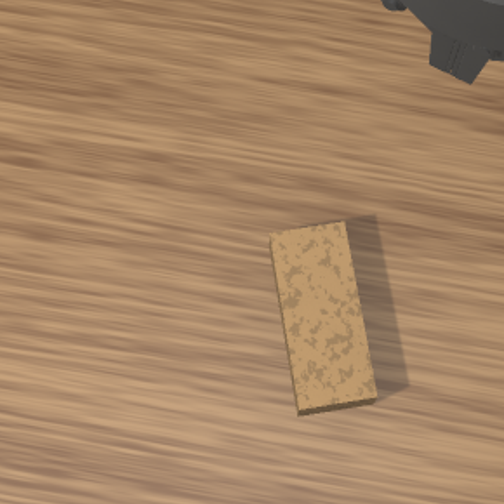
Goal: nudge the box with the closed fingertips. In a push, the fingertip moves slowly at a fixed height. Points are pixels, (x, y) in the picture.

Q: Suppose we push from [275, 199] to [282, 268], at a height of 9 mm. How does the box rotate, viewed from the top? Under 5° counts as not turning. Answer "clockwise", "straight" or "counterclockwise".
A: counterclockwise
